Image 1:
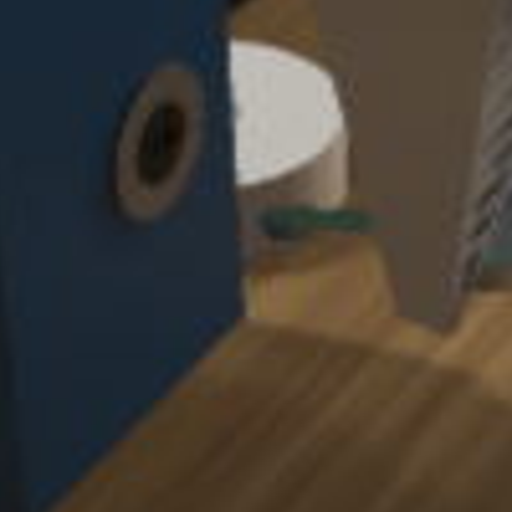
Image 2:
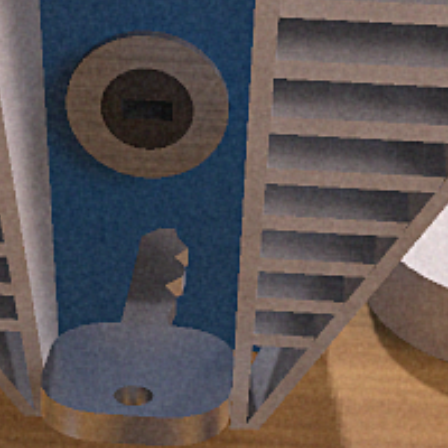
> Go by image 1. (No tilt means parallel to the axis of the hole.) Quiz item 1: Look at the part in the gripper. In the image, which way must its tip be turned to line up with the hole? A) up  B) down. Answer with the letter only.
A
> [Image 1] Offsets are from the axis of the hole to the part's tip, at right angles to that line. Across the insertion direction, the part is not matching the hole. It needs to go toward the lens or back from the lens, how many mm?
Toward the lens, 9.5 mm.
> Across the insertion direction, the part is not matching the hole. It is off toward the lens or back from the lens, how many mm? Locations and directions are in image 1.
Back from the lens, 9.5 mm.
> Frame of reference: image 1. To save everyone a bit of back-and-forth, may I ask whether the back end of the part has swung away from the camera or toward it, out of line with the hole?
Toward
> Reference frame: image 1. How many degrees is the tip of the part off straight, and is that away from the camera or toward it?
8°, away from the camera
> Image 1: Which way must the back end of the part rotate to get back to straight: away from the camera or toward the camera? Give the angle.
Away from the camera, 8°
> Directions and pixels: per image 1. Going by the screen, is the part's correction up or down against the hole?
The correction is up on the screen.
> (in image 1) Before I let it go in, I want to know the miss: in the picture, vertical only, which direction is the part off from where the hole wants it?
Down
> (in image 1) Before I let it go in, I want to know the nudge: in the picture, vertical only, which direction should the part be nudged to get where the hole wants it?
Up
